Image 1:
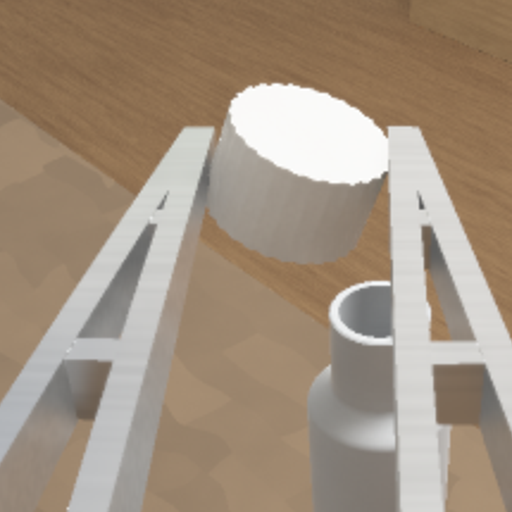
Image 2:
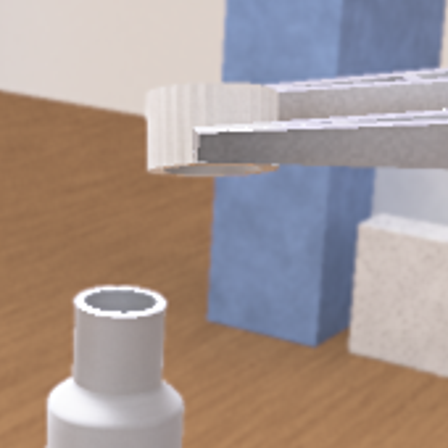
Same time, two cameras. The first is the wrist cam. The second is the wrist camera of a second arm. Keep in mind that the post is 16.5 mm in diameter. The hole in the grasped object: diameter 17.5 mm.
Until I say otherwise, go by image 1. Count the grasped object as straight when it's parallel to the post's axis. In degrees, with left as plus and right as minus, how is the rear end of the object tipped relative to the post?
-20°
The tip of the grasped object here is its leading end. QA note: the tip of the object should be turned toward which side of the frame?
Right
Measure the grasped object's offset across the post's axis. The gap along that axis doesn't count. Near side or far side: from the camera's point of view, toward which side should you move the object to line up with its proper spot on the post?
Far side
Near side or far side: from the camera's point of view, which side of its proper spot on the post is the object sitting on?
Near side
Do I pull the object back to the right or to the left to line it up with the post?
right
